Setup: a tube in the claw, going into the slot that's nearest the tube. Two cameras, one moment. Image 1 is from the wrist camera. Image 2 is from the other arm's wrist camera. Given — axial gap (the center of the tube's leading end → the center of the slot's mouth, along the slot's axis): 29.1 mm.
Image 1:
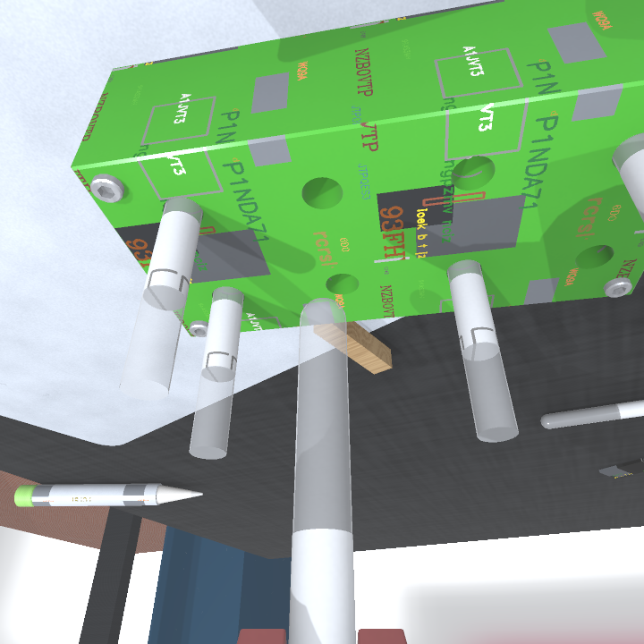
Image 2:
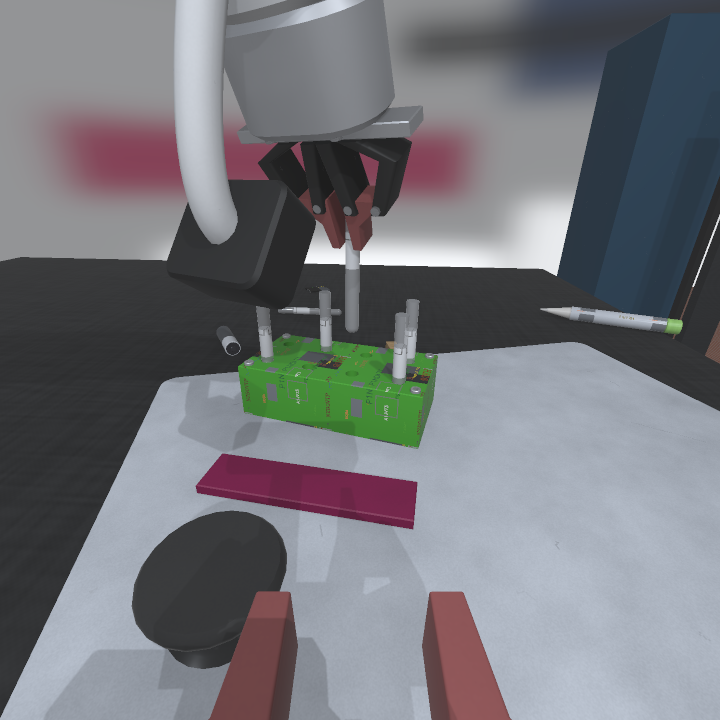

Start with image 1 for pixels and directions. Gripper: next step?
It's lined up and straight, so guide it straight in.
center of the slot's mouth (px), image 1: [322, 193]
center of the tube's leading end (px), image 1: [323, 302]
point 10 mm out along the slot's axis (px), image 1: [322, 227]
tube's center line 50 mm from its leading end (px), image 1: [322, 618]
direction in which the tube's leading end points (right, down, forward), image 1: [0.00, -0.82, 0.57]
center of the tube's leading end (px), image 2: [352, 332]
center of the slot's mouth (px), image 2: [352, 373]
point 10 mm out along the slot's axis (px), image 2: [352, 359]
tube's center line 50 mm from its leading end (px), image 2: [352, 250]
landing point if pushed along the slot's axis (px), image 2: [351, 373]
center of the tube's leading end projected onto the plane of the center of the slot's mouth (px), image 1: [322, 194]
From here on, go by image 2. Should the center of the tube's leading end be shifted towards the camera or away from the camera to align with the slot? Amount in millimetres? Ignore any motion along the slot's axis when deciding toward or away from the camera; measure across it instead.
towards, 0.2 mm
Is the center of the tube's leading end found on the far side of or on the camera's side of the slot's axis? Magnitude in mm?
far side, 0.2 mm
